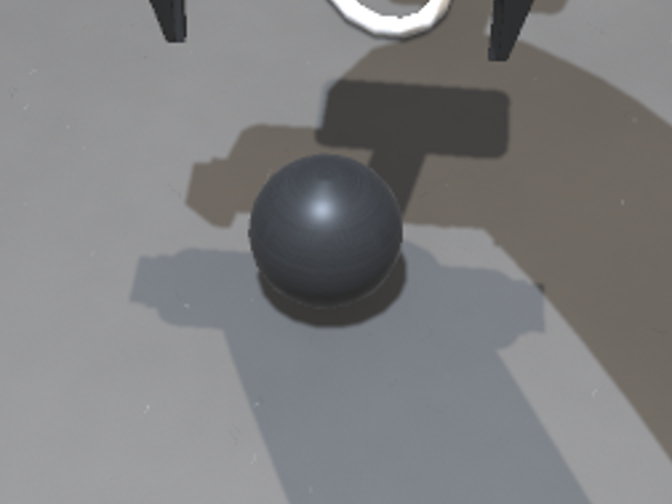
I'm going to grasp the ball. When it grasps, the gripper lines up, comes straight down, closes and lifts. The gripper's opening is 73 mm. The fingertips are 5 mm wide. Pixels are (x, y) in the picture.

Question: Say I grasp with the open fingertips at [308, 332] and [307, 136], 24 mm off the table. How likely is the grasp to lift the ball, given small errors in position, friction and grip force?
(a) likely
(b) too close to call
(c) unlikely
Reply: a
